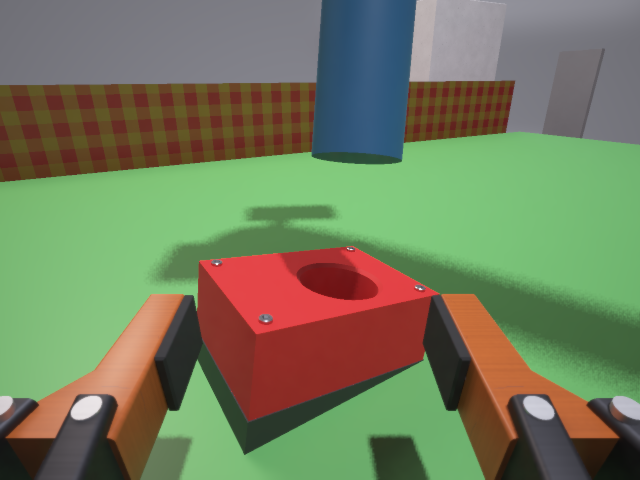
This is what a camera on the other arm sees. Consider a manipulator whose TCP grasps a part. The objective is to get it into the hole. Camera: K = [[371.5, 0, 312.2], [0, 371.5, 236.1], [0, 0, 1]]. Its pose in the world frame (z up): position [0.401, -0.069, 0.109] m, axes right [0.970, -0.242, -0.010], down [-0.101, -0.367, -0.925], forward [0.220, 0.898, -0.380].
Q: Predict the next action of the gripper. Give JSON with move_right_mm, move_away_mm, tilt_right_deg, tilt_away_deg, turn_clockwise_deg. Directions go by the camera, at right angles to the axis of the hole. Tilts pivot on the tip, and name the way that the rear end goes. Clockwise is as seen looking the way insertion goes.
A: {"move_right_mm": 0.9, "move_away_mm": 4.5, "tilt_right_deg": 5, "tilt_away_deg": -12, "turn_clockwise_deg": 0}

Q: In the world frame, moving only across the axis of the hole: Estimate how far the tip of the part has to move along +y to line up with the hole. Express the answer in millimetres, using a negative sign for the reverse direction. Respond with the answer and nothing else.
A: +4

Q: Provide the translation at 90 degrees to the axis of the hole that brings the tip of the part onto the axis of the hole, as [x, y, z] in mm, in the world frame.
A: [2.5, 3.9, -0.6]

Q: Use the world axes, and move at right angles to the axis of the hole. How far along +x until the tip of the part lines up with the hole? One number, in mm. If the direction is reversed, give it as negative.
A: +3

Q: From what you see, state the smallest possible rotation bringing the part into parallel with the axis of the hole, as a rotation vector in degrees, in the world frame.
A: [12, 0, -2]

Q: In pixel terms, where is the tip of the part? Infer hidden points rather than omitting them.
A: (356, 158)

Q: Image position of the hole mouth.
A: (339, 279)

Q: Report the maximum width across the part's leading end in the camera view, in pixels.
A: 90

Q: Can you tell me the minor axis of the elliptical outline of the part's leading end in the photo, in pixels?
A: 11

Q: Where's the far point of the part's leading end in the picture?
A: (356, 163)

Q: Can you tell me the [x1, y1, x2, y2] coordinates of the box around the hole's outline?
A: [300, 264, 379, 298]

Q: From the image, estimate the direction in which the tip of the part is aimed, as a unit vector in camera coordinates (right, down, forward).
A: [-0.07, 0.99, 0.09]

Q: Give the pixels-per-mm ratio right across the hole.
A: 2.5

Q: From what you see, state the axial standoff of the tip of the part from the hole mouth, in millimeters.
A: 48

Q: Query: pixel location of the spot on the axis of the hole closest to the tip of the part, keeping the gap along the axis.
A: (358, 158)

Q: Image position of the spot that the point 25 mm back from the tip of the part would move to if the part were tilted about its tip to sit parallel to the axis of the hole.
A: (368, 82)
